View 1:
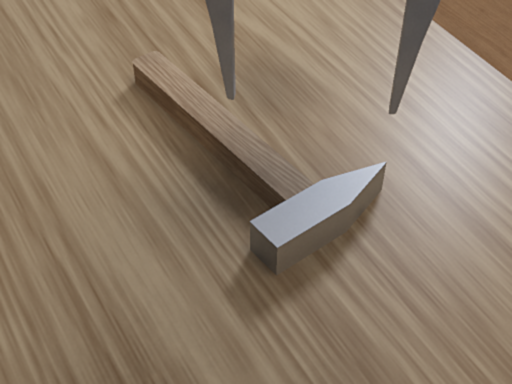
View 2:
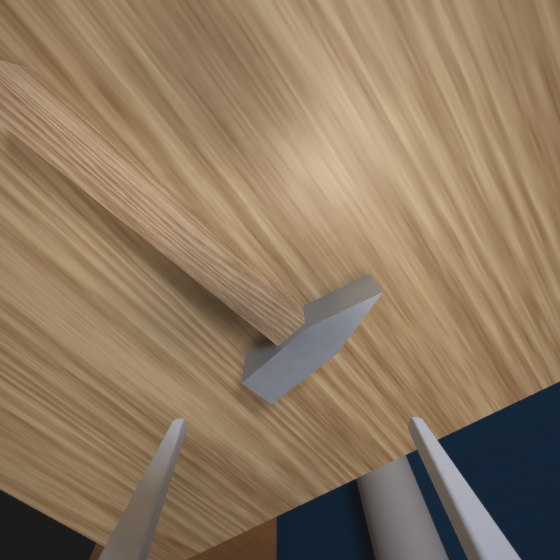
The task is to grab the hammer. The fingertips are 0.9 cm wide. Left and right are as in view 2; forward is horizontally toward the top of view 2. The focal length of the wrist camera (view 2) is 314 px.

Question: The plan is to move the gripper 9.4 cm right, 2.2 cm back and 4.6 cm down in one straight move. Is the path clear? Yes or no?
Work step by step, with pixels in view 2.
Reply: Path of the gripper's tip: [298, 423] to [452, 384]
Height above the table: 9.6 cm to 5.0 cm
Nothing is in the way.
Answer: Yes

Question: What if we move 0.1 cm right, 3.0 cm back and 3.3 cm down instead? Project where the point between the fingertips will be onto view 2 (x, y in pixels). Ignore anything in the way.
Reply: [295, 412]

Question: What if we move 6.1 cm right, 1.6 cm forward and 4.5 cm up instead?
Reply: [533, 515]

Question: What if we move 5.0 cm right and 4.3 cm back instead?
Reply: [399, 487]

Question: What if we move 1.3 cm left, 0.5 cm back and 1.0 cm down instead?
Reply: [267, 413]

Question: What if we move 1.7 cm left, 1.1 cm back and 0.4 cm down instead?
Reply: [259, 433]

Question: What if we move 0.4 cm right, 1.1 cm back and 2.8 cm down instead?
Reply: [302, 393]

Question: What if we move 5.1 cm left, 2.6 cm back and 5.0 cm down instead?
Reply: [205, 386]
